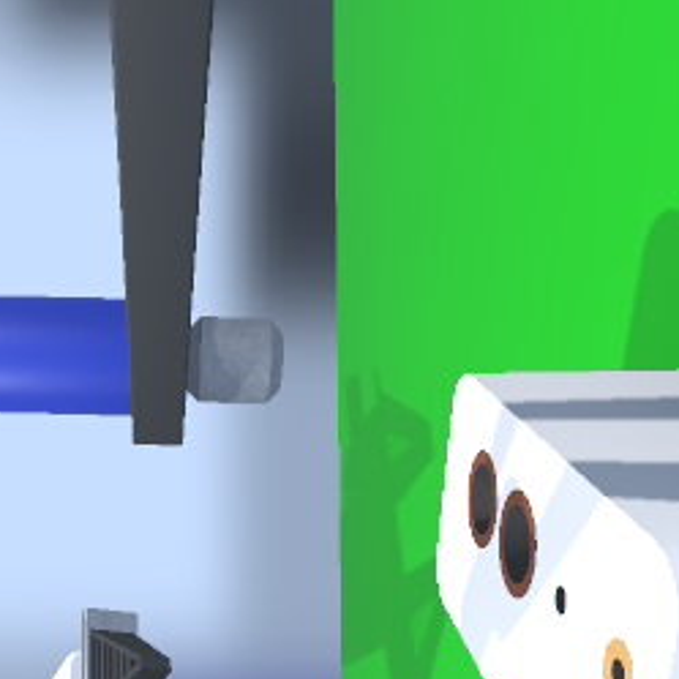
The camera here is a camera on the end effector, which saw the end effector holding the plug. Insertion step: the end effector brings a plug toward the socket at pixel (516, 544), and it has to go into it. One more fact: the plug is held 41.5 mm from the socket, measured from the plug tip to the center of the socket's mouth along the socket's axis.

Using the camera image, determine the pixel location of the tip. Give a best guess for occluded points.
x=279, y=361

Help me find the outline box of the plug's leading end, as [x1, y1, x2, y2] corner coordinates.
[276, 331, 283, 391]

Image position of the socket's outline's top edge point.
x=517, y=504

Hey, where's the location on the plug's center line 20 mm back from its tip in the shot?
x=147, y=358

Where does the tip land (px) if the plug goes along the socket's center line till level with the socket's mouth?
x=560, y=357

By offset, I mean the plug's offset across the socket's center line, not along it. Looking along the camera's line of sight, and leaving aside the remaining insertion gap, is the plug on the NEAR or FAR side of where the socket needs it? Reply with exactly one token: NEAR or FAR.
NEAR

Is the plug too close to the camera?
Yes.

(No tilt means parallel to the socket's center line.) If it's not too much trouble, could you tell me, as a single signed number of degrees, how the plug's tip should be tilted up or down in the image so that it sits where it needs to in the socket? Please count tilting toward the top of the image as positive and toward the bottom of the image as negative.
+2°

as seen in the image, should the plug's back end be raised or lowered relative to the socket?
it should be lowered.

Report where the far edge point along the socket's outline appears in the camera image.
x=503, y=540

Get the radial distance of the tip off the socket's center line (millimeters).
34.0
